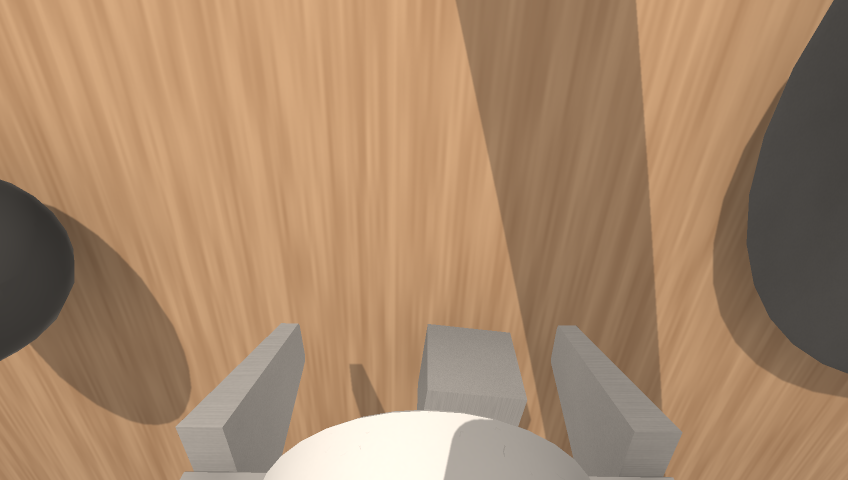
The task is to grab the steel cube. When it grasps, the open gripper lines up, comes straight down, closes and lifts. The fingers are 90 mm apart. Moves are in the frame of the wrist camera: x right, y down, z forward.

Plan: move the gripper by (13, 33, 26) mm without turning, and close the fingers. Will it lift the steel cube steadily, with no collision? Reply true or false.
true

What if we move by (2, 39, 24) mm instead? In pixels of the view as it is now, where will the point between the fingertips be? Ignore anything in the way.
(431, 422)

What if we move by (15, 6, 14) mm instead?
(465, 349)

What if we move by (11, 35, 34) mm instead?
(451, 402)
